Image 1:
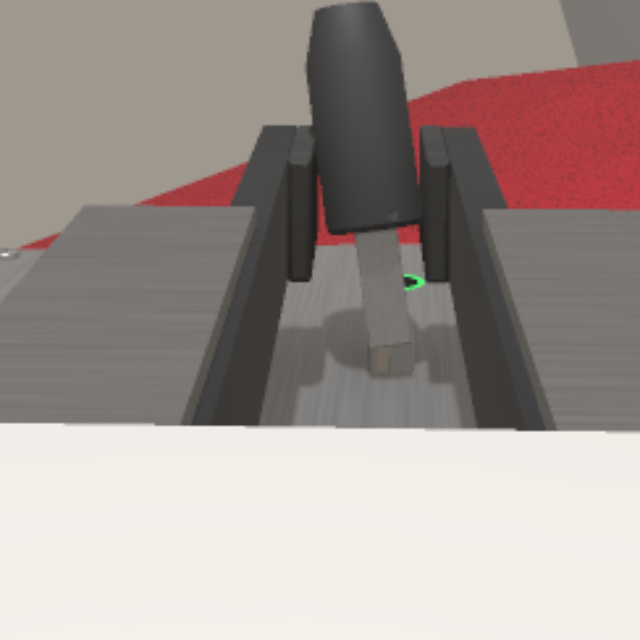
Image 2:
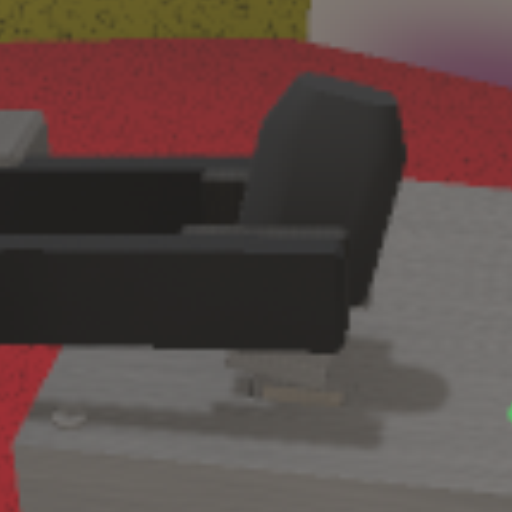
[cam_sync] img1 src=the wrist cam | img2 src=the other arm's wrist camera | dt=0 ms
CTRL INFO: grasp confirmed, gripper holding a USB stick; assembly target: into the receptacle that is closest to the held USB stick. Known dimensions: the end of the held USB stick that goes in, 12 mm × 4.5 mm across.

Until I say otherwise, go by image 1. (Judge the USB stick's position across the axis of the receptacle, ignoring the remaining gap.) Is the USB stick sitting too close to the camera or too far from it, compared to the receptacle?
Too close

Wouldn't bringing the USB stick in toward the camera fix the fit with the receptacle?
No

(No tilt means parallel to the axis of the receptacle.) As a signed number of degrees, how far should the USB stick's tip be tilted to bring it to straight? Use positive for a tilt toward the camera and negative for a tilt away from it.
-11°

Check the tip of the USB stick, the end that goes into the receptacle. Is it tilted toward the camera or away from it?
Toward the camera

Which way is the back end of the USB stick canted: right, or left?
It's canted left.

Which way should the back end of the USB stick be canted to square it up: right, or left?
It should be canted right.
